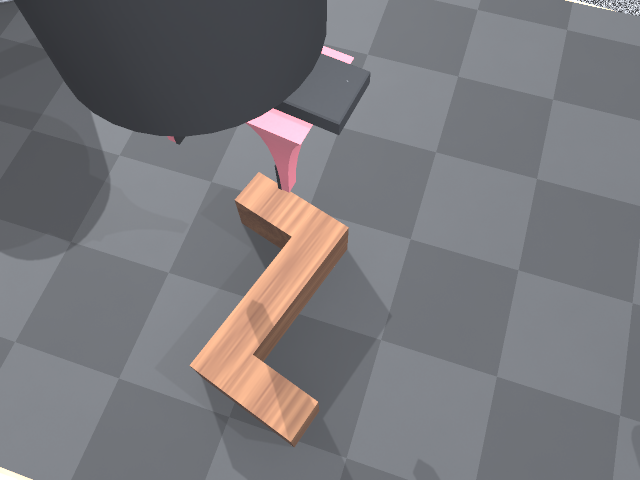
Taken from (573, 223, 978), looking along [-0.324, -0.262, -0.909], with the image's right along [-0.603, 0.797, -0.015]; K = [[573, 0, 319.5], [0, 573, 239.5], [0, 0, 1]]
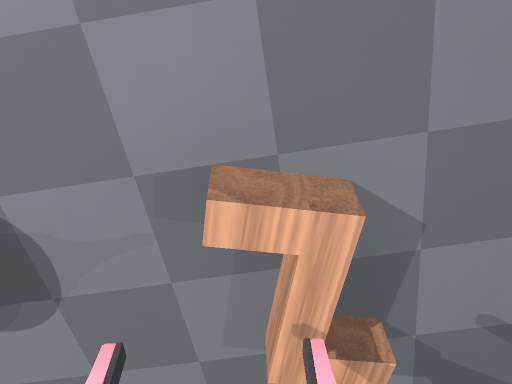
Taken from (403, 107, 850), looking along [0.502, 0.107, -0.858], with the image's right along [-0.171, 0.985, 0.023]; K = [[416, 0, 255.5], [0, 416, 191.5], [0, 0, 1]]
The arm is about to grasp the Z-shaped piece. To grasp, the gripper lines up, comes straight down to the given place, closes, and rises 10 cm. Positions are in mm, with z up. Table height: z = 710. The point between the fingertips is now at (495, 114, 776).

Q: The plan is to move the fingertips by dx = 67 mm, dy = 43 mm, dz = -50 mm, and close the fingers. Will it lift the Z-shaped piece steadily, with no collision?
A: No
